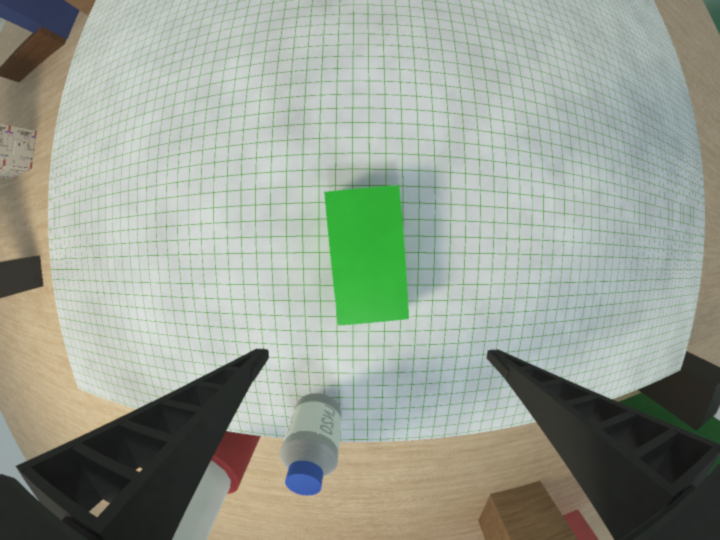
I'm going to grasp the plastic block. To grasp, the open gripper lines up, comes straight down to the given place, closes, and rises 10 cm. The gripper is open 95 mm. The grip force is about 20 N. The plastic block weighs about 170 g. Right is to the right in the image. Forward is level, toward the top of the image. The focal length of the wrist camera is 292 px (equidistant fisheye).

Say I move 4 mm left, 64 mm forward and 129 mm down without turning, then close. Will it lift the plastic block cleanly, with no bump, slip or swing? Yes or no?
Yes

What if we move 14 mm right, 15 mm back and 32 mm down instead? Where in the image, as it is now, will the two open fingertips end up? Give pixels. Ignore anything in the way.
[314, 354] and [483, 352]

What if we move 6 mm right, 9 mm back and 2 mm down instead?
[285, 370] and [493, 368]
